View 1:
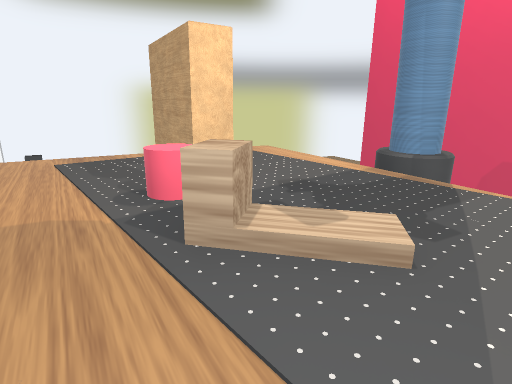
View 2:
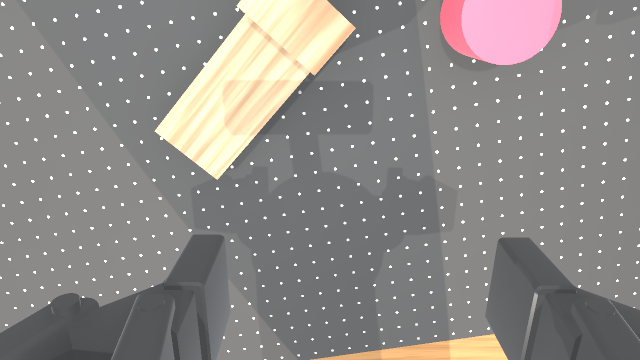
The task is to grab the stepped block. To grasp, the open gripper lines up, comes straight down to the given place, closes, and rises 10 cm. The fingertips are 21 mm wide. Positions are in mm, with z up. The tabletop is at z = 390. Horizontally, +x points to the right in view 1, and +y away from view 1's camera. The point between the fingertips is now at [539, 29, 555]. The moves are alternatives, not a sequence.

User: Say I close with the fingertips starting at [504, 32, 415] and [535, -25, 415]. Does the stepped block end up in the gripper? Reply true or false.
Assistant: false

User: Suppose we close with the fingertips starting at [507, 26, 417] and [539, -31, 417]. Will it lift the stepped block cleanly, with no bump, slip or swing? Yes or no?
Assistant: No

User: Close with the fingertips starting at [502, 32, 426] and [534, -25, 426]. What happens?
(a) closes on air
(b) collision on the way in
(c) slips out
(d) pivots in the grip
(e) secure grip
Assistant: c

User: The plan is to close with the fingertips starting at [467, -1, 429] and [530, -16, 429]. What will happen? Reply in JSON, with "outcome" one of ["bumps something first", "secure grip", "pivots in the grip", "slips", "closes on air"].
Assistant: {"outcome": "secure grip"}

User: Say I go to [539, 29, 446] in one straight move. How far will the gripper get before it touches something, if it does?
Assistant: All the way

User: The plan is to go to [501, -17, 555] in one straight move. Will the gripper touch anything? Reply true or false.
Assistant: false

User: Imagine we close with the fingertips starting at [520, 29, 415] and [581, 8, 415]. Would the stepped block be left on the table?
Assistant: Yes.

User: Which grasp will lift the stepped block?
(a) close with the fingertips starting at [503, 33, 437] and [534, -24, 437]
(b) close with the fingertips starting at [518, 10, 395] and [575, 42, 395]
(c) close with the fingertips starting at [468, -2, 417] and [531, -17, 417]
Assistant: (c)

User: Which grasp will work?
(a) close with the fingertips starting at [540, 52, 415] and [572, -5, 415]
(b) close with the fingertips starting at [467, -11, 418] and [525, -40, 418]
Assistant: (b)
